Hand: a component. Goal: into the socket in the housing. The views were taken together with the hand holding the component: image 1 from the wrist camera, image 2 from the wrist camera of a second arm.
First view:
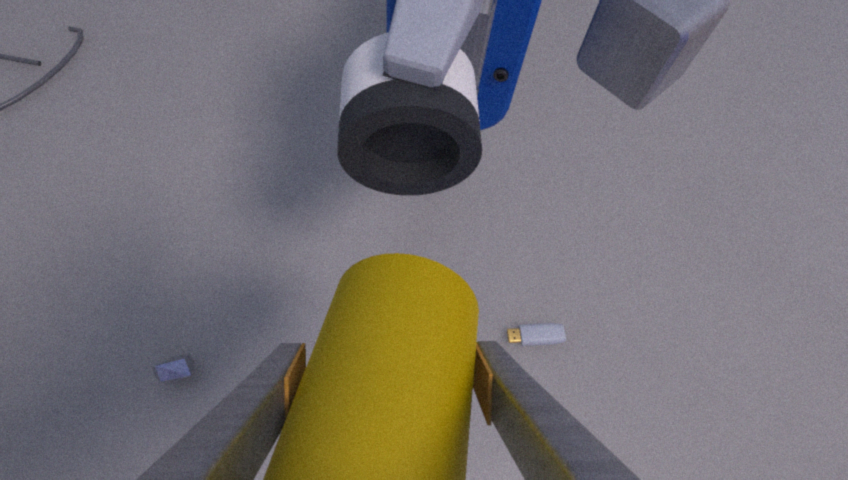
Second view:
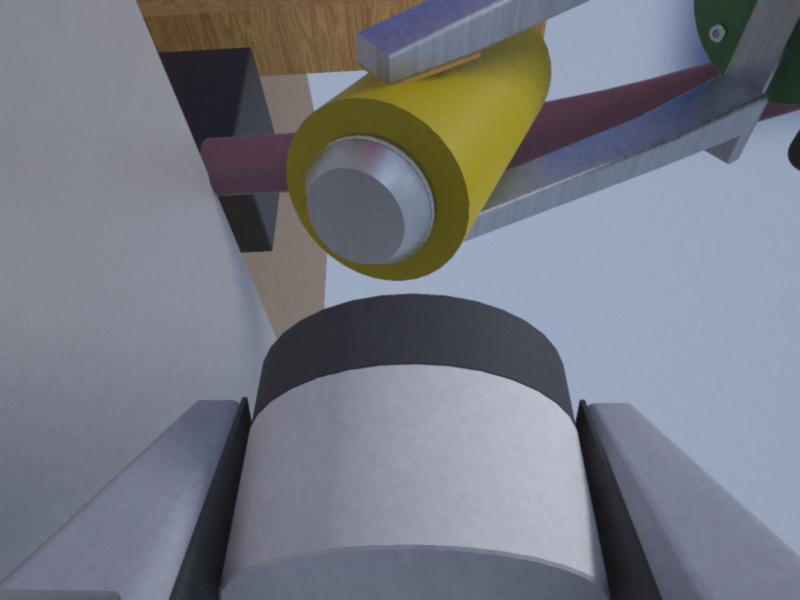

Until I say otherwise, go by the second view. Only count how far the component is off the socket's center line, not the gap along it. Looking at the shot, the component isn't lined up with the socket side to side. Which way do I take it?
Right

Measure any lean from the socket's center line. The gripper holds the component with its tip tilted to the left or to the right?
The tip is tilted to the left.

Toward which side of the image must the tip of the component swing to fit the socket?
Right

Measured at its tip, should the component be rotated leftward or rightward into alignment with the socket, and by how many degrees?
Rightward, 22°

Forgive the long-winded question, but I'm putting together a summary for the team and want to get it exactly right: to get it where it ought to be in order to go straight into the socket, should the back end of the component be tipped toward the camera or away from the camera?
Toward
